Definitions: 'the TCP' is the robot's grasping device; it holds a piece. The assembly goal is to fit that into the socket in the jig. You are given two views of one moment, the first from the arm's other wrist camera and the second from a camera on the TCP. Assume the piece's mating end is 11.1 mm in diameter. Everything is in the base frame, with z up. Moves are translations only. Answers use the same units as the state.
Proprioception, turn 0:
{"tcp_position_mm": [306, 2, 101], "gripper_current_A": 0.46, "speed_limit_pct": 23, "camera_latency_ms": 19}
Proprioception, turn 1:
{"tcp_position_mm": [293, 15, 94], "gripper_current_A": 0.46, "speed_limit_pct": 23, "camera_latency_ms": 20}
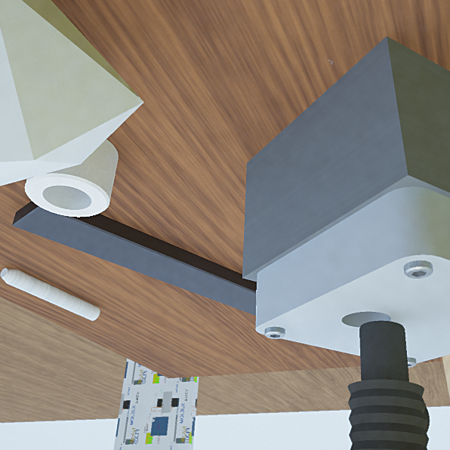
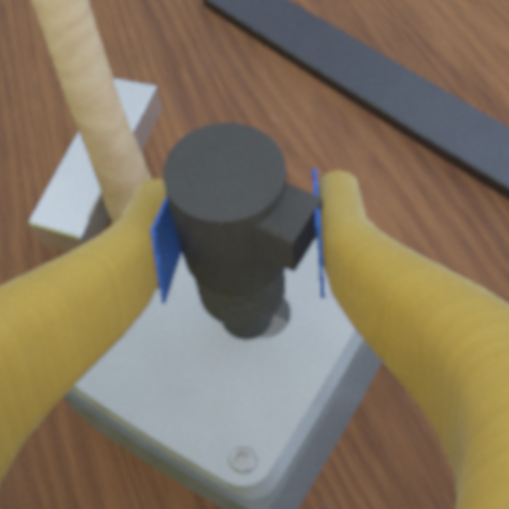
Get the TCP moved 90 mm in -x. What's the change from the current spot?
[-90, 0, 0]

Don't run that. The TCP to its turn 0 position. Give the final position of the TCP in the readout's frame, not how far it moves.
[306, 2, 101]

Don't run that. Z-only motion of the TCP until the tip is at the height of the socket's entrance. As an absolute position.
[293, 15, 91]
